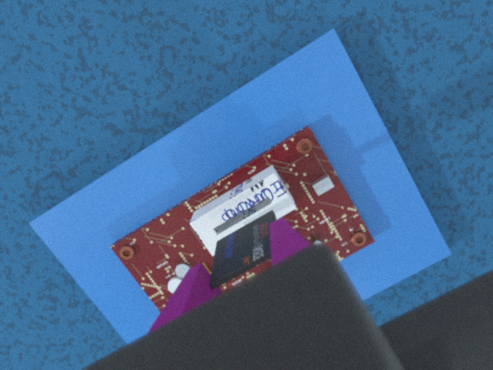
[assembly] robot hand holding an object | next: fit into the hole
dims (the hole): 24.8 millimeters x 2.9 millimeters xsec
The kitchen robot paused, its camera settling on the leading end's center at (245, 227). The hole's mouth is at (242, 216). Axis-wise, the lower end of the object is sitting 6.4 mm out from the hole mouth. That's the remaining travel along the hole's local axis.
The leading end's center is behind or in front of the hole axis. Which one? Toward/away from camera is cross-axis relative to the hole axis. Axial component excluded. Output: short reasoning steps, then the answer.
Leading end at (245, 227), hole at (242, 216)
Gap along the axis ≈ 6.4 mm
Pushed straight in, it lands at (245, 221)
Its miss has a component of 5.3 px away from the viewer
Scale that way ≈ 2.45 px/mm
Offset = 5.3 / 2.45 = 2.2 mm
Final answer: behind
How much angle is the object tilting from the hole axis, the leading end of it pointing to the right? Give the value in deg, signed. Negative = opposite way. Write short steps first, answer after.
Leading end at (245, 227)
30 mm back along its center line: (245, 265)
If it were straight, that would be at (245, 265)
The difference has a component of 0.0 px to the right
At about 3.39 px/mm, that's 0.0 / 3.39 = 0.0 mm
Its back end leans asin(0.0 / 30) = 0° that way
Final answer: 0
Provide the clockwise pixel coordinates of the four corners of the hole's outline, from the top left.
(213, 229), (268, 196), (272, 203), (217, 234)
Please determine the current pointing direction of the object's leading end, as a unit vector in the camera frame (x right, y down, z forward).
[0.00, -0.27, 0.96]
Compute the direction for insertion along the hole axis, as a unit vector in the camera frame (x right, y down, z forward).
[0.00, -0.27, 0.96]
